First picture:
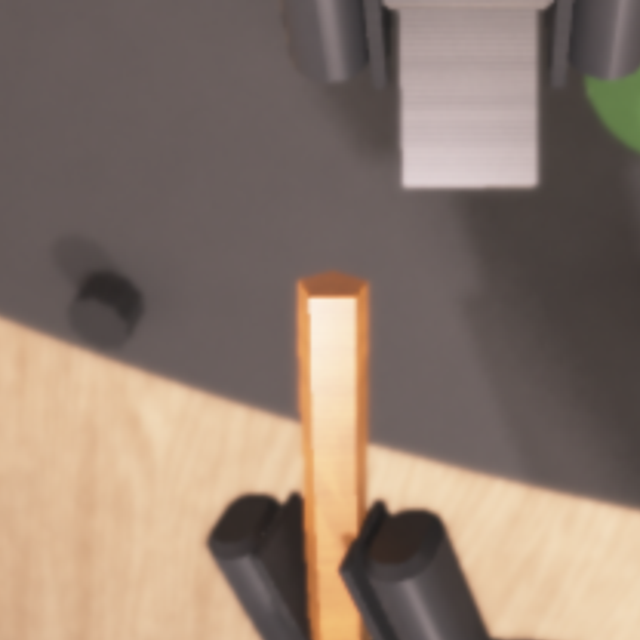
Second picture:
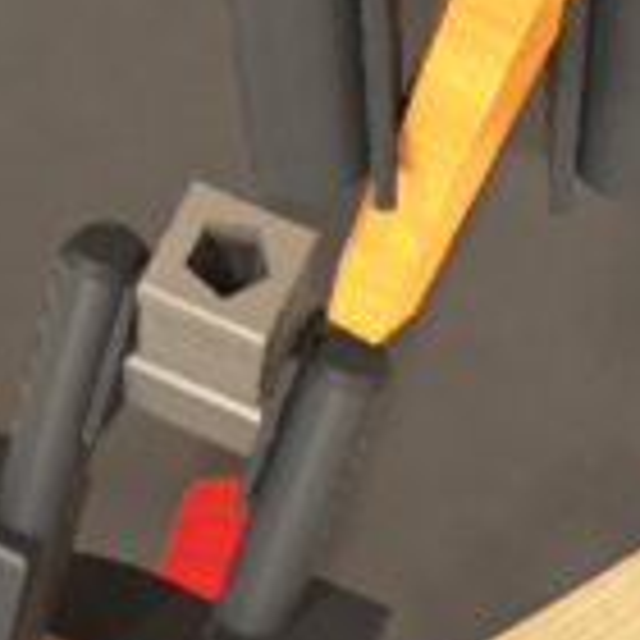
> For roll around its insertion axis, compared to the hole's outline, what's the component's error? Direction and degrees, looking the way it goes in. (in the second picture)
Counterclockwise 12°
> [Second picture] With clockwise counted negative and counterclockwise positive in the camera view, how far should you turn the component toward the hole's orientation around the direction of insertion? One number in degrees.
-12°
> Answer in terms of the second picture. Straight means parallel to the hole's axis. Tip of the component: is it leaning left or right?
Left.
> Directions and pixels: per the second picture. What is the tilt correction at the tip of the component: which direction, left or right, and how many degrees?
Right, 3°
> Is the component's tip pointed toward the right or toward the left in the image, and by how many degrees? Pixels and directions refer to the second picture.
Toward the left, 3°
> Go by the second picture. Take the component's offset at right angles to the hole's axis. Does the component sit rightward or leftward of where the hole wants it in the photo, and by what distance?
Rightward, 13.8 mm
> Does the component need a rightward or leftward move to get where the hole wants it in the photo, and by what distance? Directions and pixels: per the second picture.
Leftward, 13.8 mm
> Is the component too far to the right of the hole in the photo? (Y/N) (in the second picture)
Y
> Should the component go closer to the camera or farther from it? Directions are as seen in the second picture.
Farther
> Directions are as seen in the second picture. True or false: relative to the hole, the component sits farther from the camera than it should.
False
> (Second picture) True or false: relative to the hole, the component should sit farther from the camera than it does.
True
